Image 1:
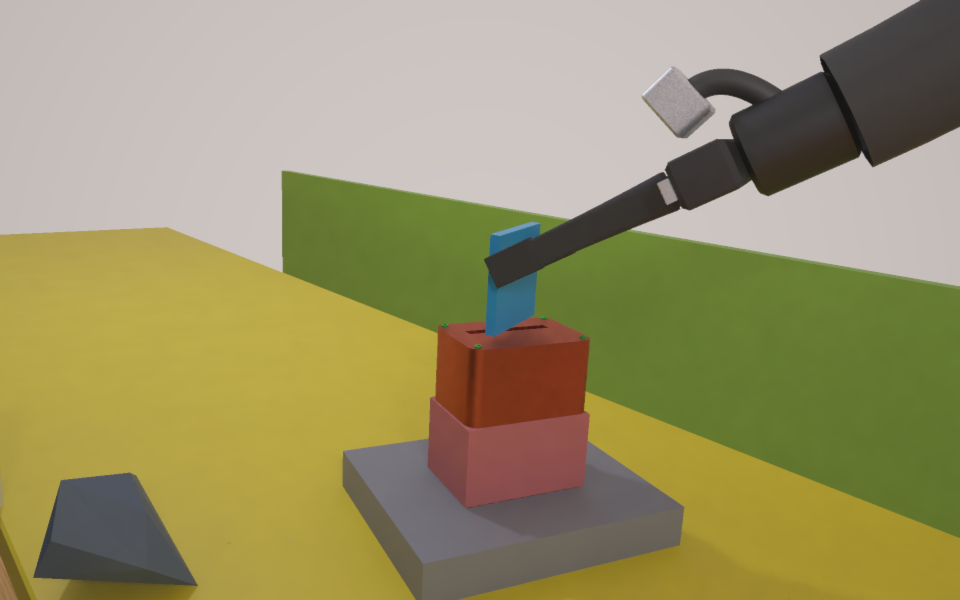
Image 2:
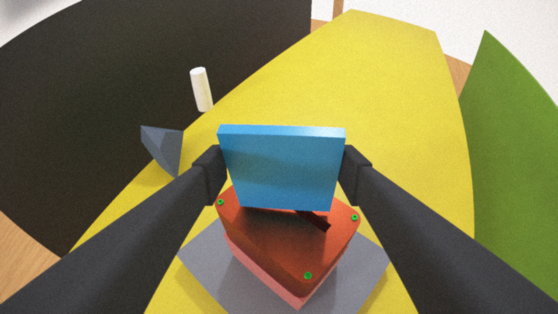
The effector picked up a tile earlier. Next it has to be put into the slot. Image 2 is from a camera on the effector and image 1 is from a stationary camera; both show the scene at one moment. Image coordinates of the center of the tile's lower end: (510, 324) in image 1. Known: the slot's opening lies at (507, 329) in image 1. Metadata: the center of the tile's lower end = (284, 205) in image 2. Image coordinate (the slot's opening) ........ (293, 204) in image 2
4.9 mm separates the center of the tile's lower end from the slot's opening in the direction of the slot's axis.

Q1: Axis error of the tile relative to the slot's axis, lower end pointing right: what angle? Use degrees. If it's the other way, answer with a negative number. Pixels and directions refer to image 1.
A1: 0
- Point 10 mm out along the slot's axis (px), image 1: (508, 314)
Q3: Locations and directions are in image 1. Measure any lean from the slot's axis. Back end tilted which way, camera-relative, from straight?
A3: Toward the camera.
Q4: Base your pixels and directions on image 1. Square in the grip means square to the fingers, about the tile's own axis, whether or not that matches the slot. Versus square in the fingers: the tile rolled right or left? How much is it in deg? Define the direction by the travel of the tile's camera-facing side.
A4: 6° left
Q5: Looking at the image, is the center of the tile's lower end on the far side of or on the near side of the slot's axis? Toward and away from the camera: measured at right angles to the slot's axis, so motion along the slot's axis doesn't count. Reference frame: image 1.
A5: Near side
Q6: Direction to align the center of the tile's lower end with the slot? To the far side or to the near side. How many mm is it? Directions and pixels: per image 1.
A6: 6.5 mm to the far side
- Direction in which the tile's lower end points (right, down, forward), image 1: [-0.05, 0.96, 0.27]
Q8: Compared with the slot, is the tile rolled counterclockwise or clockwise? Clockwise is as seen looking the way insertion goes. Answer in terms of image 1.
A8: Counterclockwise
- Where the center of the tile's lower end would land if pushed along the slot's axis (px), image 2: (284, 209)
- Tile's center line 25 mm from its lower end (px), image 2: (283, 181)
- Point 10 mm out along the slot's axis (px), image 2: (293, 195)
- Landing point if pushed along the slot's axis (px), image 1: (510, 332)
